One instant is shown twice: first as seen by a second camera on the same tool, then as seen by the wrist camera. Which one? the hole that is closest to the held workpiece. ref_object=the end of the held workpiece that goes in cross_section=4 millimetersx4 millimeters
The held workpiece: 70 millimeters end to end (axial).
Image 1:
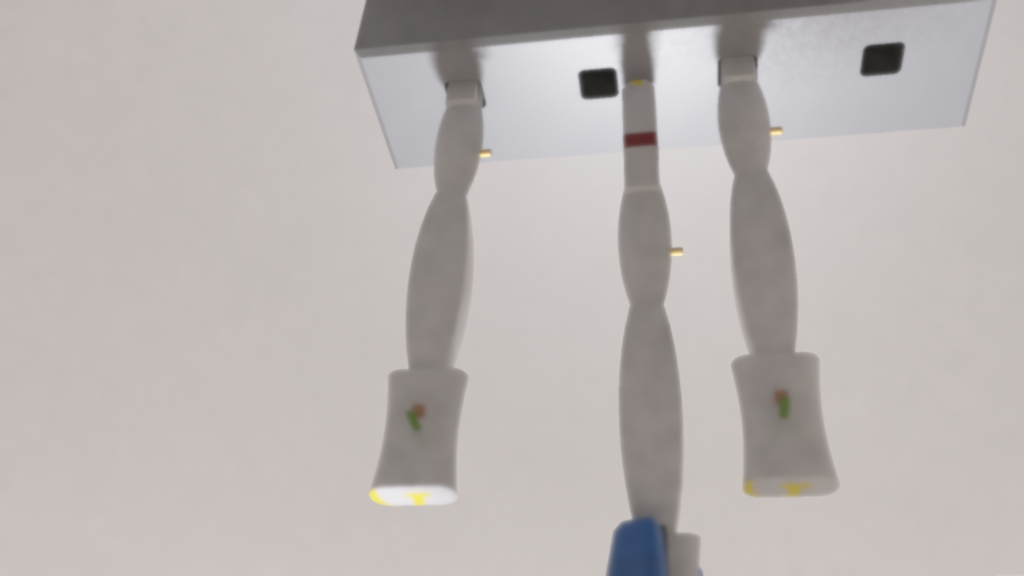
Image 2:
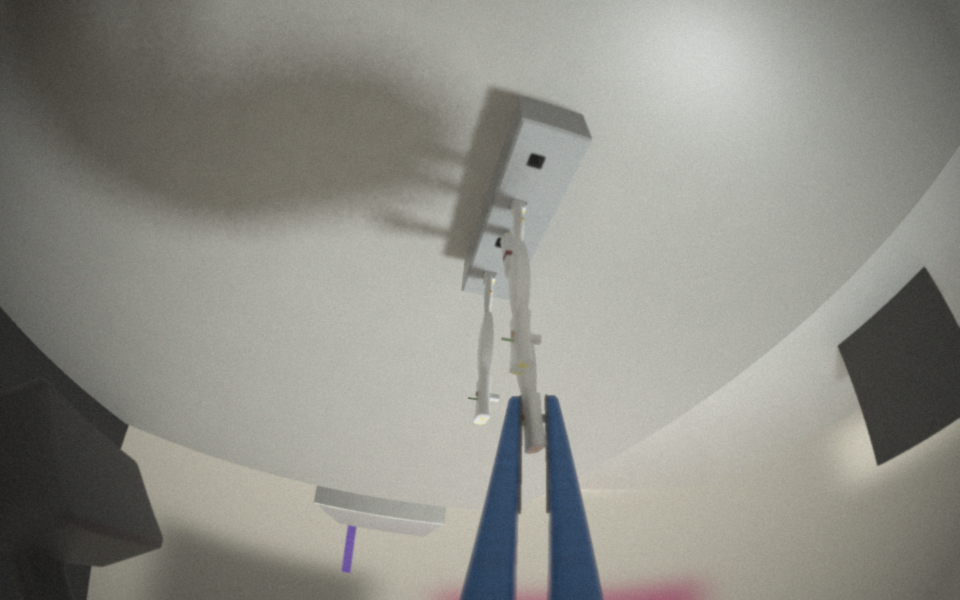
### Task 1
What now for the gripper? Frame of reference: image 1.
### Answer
Swing the held workpiece's rear end 6° to the near side, pivoting on its tip. Move the held workpiece 5 mm left. Then slide it straight in.
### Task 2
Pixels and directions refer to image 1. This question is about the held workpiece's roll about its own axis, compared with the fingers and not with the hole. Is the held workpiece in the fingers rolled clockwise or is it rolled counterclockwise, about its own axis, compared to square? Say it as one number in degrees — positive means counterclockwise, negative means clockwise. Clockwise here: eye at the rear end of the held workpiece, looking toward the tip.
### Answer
-21
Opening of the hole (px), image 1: [598, 83]
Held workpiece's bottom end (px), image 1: [638, 86]
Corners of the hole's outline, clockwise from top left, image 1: [579, 71], [614, 68], [617, 95], [582, 98]
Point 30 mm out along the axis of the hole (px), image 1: [597, 267]
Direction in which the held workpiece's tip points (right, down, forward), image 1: [0.04, -0.84, 0.53]
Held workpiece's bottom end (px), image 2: [507, 234]
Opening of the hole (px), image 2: [502, 243]
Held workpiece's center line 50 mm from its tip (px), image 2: [526, 372]
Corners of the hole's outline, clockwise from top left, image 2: [498, 237], [510, 240], [506, 249], [494, 246]
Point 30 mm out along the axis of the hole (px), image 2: [500, 314]
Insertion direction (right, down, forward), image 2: [0.05, -0.78, 0.62]
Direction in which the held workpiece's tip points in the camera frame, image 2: [-0.06, -0.80, 0.60]
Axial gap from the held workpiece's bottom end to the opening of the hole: 1 mm
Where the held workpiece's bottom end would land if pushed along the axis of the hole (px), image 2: [507, 233]
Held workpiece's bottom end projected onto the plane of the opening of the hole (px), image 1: [638, 81]
